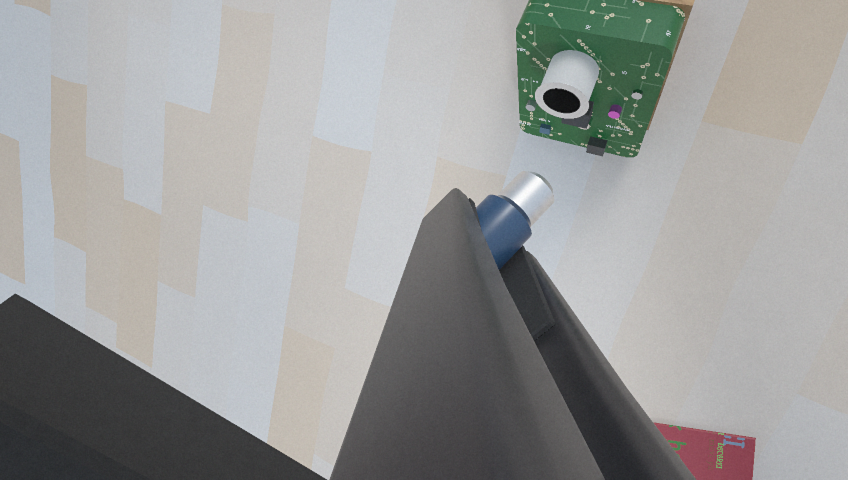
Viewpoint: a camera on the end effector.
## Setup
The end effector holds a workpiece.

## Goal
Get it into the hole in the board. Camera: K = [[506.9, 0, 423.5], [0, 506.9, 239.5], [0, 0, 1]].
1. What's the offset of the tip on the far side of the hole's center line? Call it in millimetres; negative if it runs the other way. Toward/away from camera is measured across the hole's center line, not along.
-21.5
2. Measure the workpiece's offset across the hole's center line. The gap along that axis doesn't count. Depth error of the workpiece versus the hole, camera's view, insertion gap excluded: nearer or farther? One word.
nearer
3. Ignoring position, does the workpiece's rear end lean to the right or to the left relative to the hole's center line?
left
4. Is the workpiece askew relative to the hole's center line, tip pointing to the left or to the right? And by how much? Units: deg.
right, 21°
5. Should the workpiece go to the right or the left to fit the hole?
It should go to the left.
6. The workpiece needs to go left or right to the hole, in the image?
Left
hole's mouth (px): [561, 101]
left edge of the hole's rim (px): [543, 95]
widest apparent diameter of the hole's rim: 39 px
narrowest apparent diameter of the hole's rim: 24 px
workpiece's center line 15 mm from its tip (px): [506, 219]
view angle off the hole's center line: 54°
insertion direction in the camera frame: [0.39, -0.88, 0.28]
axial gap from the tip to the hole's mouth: 44.3 mm
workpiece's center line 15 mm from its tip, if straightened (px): [523, 228]
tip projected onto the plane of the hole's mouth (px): [586, 64]
